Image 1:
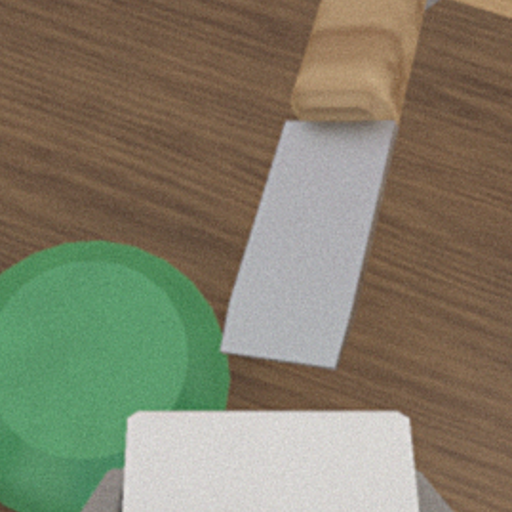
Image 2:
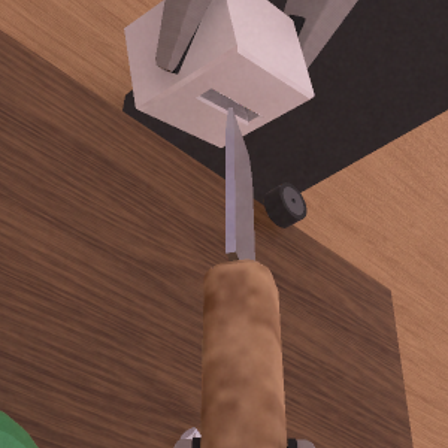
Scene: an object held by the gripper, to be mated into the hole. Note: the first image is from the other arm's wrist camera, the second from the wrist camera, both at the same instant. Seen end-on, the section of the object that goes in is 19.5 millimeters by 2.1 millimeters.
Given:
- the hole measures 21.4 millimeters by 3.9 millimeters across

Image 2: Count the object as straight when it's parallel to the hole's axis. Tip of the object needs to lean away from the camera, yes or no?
No

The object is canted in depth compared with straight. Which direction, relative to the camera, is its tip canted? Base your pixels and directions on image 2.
Away from the camera

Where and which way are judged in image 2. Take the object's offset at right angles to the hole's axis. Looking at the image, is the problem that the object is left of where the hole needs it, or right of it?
It's right of it.

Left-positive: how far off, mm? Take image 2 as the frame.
-1 mm

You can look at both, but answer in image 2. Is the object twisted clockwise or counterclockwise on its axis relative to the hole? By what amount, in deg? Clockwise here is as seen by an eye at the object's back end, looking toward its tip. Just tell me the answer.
clockwise, 25°

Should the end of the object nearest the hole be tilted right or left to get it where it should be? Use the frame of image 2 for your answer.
left

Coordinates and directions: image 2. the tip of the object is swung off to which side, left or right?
right

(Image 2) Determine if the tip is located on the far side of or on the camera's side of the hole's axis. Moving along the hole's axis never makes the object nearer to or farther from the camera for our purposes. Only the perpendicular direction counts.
camera's side

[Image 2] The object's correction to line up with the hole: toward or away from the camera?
Away
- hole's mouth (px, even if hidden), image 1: (251, 441)
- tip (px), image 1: (276, 360)
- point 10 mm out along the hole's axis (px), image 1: (250, 370)
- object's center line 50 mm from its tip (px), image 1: (351, 84)
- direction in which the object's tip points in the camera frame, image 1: [-0.29, 0.81, -0.51]
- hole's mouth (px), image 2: (231, 108)
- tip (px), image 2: (239, 133)
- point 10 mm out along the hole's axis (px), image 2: (238, 140)
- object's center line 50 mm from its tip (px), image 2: (242, 314)
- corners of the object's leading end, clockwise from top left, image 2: (228, 108), (232, 107), (249, 156), (245, 157)
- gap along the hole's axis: 10 mm
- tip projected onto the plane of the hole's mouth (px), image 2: (231, 97)
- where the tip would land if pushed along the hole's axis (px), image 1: (279, 436)

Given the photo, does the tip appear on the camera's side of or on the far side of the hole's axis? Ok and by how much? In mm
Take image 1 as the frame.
camera's side, 3 mm
